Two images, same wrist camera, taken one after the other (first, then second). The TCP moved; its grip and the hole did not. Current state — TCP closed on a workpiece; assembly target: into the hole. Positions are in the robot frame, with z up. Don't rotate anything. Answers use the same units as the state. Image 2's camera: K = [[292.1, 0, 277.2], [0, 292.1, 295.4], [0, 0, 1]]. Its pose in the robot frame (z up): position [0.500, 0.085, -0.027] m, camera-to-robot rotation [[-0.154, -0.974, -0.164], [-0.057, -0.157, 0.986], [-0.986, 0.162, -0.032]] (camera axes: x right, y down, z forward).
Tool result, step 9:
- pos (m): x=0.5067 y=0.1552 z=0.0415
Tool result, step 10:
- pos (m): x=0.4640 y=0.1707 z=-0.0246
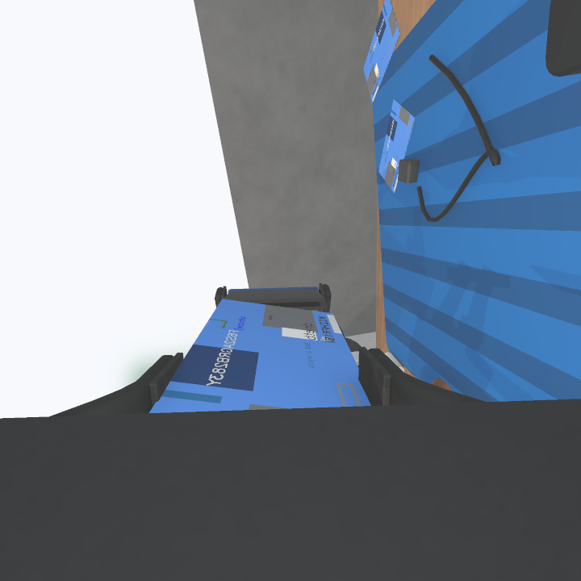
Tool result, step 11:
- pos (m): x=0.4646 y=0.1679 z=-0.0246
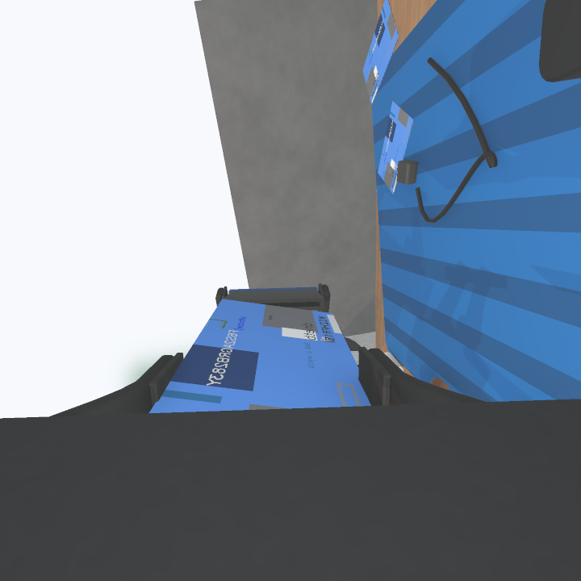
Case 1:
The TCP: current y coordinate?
0.1679
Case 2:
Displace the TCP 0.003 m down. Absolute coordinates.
x=0.4646 y=0.1679 z=-0.0276
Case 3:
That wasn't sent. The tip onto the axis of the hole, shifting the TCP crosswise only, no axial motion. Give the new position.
x=0.4597 y=0.1680 z=-0.0216
